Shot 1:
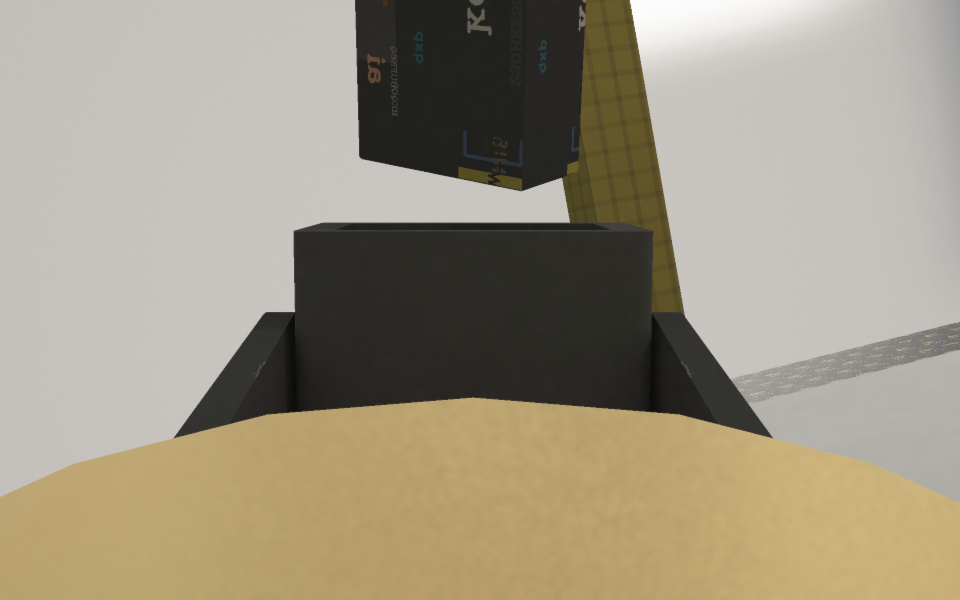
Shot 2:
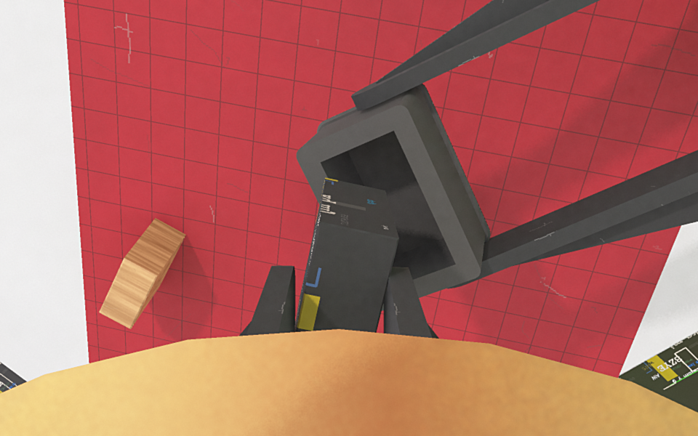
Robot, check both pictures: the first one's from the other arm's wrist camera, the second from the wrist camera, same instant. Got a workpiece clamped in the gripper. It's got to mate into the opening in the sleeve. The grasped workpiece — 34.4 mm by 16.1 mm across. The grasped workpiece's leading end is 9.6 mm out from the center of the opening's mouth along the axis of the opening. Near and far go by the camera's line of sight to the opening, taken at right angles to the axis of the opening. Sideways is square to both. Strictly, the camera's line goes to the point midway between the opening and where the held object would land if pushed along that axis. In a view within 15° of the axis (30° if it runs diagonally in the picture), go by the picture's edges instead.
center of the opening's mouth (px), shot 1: (473, 226)
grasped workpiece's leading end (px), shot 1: (466, 166)
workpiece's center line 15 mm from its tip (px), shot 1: (467, 76)
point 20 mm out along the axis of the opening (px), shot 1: (473, 98)
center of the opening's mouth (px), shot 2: (388, 213)
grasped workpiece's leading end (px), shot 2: (341, 245)
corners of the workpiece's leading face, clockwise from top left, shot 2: (325, 177), (385, 190), (356, 311), (299, 299)
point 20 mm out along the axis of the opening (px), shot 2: (375, 239)
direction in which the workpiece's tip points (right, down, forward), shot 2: [0.00, -0.22, 0.98]
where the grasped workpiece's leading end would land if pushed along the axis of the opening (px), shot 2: (349, 233)
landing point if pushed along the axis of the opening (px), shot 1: (466, 223)
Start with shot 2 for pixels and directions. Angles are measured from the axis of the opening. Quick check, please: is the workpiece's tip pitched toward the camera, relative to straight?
No
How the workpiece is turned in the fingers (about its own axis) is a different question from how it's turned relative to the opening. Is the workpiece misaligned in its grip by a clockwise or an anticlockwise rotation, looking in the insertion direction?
Clockwise
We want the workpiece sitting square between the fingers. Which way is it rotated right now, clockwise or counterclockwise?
Right now it's rotated clockwise, by 11°.
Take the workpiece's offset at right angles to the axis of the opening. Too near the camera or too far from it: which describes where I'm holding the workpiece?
Too far from it.
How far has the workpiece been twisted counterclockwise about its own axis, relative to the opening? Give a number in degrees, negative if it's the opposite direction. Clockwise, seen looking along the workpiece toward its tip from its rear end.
-38
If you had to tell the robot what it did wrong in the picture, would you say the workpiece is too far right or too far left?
I'd say it's too far left.
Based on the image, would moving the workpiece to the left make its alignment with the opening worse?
Yes
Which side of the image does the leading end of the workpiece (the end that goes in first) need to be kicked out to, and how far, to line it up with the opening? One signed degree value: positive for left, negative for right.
-8°
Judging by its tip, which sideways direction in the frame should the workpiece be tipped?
Right
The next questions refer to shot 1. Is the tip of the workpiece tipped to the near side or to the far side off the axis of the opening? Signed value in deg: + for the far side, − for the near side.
14
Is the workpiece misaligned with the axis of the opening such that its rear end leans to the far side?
no
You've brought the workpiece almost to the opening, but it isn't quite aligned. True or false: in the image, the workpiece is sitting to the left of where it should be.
True
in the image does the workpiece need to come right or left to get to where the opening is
right
